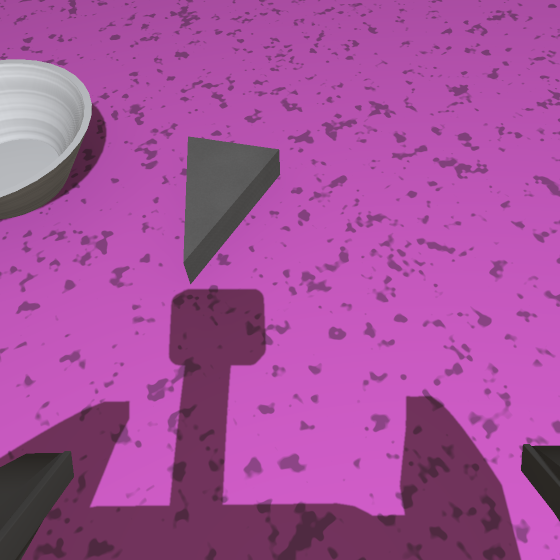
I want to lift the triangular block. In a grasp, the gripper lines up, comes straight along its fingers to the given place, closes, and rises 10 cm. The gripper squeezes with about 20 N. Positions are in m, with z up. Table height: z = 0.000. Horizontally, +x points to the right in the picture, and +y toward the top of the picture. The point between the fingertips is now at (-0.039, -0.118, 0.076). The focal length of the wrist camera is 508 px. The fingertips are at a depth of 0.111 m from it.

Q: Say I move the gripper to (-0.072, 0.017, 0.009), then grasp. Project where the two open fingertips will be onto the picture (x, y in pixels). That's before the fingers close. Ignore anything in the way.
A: (120, 205) and (325, 200)

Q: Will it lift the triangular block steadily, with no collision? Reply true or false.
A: true
